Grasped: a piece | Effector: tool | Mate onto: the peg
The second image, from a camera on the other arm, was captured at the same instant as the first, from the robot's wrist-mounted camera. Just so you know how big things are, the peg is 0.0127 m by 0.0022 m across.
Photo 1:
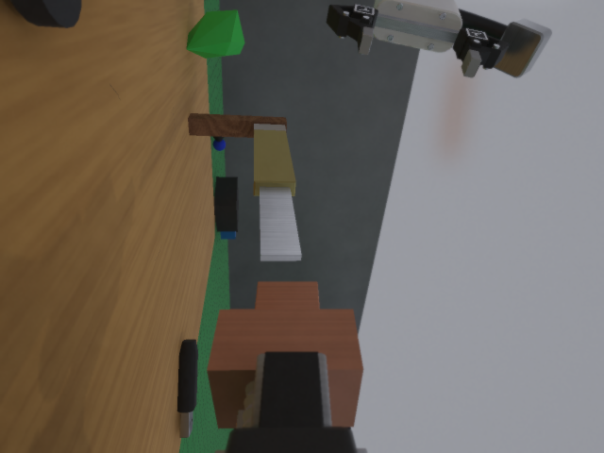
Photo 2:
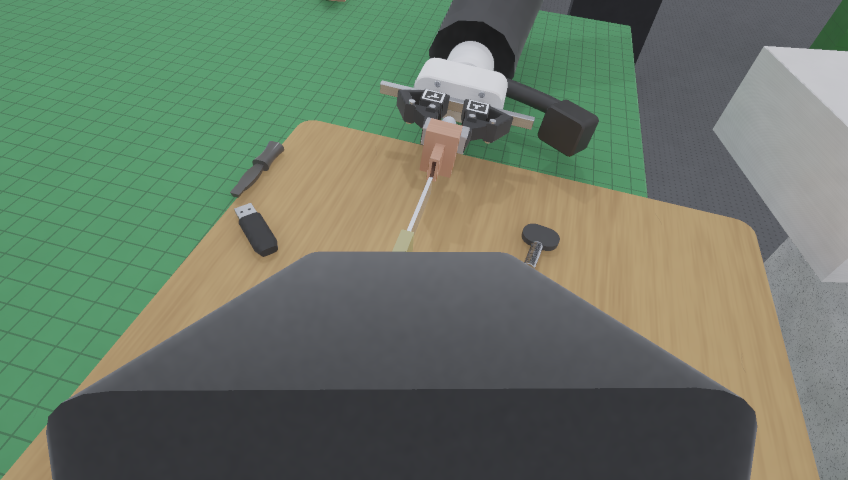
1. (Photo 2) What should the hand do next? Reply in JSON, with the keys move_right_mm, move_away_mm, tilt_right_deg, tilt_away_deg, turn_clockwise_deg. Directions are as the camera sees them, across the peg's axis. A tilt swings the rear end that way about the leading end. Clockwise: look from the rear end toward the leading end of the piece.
{"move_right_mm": 1.9, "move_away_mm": 0.9, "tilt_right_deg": 2, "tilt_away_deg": -5, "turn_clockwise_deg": 3}
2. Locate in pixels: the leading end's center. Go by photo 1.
[287, 289]
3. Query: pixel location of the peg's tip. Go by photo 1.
[281, 257]
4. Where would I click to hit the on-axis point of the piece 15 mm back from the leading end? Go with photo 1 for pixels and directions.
[287, 330]
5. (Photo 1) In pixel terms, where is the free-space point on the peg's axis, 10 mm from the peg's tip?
[283, 278]
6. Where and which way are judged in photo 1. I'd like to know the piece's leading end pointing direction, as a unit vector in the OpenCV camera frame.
[-0.02, -0.56, 0.83]
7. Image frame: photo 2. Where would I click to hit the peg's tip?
[430, 185]
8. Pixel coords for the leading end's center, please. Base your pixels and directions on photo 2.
[432, 170]
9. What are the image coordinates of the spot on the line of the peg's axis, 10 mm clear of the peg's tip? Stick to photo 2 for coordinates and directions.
[434, 175]
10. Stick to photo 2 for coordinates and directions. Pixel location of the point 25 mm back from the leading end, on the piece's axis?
[440, 149]
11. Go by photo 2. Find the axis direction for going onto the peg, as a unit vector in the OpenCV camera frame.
[-0.26, 0.70, -0.66]
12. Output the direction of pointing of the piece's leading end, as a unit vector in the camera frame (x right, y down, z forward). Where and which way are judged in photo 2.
[-0.21, 0.66, -0.72]
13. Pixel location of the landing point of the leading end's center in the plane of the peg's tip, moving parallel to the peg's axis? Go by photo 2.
[427, 183]
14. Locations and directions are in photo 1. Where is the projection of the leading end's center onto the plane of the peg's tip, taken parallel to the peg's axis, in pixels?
[284, 262]
